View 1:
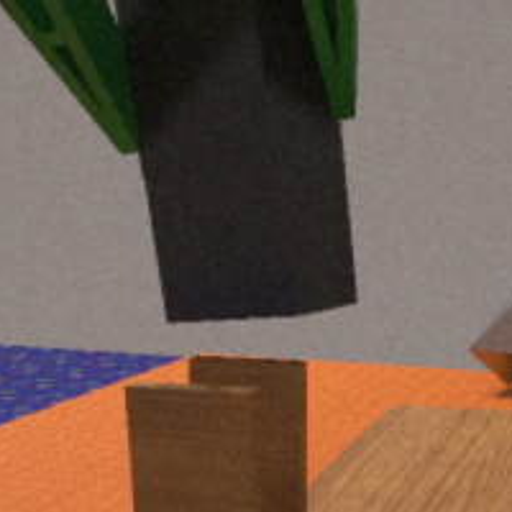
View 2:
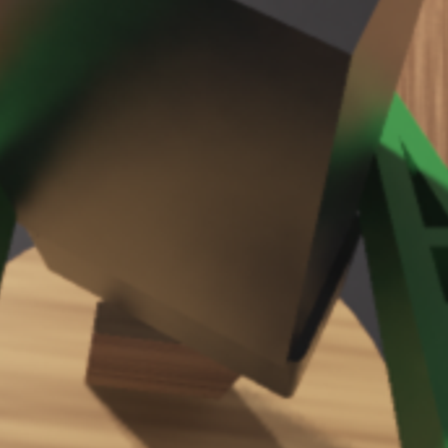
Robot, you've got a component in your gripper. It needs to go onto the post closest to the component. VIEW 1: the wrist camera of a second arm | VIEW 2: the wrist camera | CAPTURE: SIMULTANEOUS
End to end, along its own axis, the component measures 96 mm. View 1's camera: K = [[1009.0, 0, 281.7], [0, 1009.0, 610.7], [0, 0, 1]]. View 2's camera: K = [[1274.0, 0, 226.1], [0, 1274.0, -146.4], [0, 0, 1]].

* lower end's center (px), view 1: [259, 313]
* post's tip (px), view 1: [246, 359]
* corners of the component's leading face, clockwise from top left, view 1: [164, 324], [224, 311], [360, 303], [301, 316]
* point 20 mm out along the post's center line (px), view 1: [243, 226]
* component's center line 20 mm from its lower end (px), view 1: [242, 181]
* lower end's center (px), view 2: [195, 270]
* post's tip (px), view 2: [180, 327]
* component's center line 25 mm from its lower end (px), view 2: [188, 207]
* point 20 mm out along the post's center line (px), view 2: [198, 293]
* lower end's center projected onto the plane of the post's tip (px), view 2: [189, 282]
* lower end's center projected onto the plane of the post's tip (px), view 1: [260, 354]
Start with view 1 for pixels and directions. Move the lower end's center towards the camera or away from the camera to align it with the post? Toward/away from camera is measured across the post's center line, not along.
towards
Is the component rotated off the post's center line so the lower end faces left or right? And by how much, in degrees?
6° right
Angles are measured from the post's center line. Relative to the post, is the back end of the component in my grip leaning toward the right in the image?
No
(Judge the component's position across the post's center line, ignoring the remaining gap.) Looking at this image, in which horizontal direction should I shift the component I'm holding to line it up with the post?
To the left.
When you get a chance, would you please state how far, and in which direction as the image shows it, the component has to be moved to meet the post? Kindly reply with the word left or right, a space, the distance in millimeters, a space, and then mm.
left 2 mm
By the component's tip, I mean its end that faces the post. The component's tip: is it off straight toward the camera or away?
Toward, by 4°.
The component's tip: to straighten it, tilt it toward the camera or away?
Away, by 4°.
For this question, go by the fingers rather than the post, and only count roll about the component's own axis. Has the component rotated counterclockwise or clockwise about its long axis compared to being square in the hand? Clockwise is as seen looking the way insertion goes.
clockwise
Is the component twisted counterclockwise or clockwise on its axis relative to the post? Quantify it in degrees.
22° clockwise
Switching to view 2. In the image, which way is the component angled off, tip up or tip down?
Tip down
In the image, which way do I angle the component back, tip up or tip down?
Tip up
